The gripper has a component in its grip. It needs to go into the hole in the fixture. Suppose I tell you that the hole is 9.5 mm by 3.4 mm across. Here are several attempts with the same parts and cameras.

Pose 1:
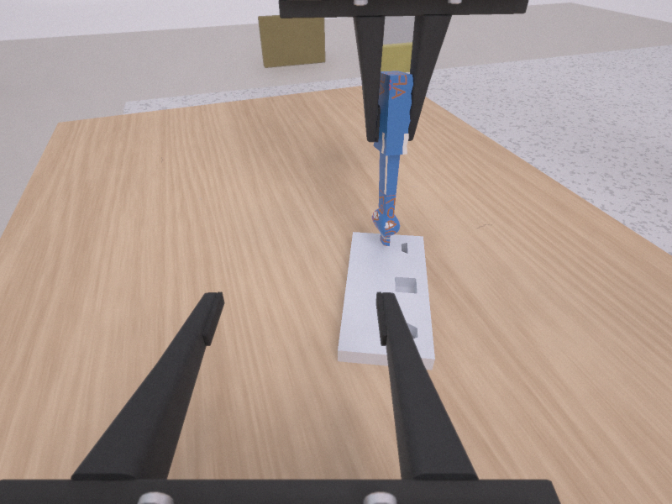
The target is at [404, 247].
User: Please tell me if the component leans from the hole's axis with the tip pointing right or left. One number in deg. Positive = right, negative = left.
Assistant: 2
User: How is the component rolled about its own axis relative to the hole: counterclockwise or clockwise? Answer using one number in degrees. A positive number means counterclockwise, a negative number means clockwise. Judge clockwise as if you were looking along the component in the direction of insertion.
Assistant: 20
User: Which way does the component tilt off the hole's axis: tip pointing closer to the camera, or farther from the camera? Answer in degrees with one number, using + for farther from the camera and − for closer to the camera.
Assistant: -10
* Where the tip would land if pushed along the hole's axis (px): [383, 246]

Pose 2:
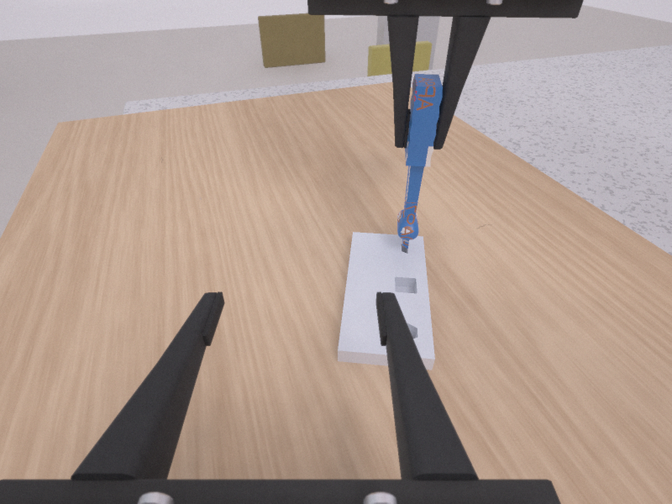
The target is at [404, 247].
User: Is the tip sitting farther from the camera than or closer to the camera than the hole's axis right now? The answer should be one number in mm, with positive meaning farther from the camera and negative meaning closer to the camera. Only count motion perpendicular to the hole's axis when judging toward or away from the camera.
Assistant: 0
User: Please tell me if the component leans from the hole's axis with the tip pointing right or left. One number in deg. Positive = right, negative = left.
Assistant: 0
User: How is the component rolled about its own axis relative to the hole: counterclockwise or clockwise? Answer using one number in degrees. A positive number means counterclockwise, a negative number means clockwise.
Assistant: 0
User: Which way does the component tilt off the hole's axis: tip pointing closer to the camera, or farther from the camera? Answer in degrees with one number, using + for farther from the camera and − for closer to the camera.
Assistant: 0
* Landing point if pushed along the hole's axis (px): [404, 247]

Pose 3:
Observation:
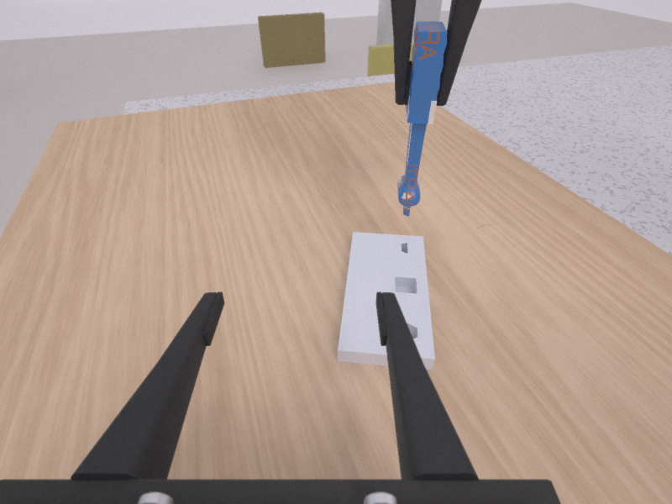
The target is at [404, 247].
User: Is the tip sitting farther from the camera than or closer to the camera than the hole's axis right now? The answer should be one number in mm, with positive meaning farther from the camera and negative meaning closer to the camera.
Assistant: 3
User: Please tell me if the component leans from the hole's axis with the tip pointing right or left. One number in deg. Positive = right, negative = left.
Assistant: 0
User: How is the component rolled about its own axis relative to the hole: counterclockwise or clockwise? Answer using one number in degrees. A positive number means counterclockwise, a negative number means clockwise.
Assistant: 1
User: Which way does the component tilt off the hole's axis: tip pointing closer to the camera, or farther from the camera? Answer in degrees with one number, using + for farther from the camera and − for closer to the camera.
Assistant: 2
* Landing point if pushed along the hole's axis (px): [401, 244]

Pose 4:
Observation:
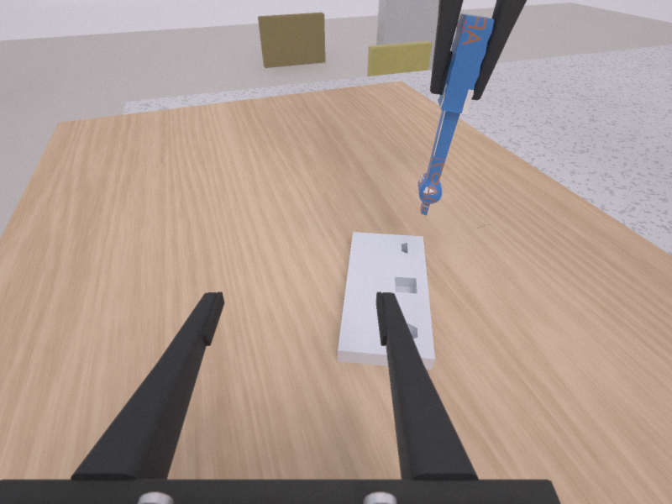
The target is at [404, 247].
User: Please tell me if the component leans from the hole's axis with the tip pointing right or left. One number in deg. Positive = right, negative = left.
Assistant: -5
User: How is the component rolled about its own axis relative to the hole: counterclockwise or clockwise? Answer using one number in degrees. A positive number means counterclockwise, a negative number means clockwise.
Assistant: -2
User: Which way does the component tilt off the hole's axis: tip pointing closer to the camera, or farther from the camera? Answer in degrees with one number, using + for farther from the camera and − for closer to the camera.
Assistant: -7
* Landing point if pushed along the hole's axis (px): [416, 249]

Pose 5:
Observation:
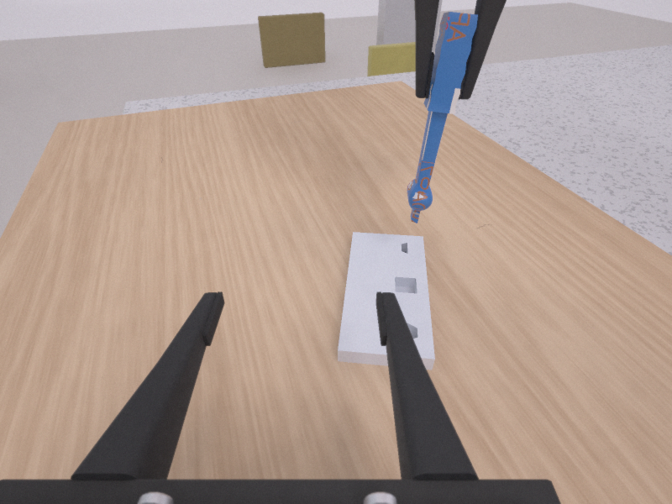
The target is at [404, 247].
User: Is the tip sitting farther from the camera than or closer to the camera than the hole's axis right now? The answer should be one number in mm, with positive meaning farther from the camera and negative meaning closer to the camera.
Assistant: -11
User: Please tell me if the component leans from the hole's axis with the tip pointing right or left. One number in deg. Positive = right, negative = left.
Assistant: -4
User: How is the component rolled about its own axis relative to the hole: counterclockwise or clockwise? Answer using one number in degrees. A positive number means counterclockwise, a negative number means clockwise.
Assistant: 0
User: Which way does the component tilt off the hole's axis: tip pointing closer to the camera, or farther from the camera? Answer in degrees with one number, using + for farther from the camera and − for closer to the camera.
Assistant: -11
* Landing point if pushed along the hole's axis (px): [407, 261]

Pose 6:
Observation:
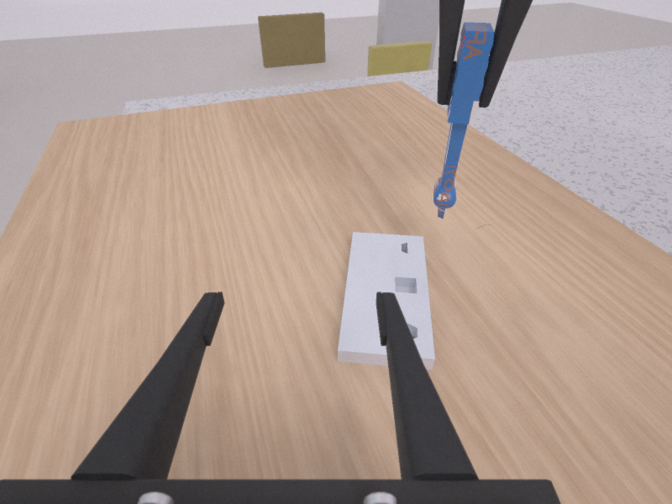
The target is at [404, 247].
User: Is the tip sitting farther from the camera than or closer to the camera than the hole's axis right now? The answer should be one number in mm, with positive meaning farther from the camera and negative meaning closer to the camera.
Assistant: 5
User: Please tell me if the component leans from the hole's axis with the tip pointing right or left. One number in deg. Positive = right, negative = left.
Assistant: 0
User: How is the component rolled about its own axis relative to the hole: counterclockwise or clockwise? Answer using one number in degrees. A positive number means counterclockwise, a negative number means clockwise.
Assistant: -6
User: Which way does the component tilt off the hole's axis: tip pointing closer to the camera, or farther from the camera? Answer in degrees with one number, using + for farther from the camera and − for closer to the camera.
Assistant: 0
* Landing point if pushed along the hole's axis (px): [433, 246]
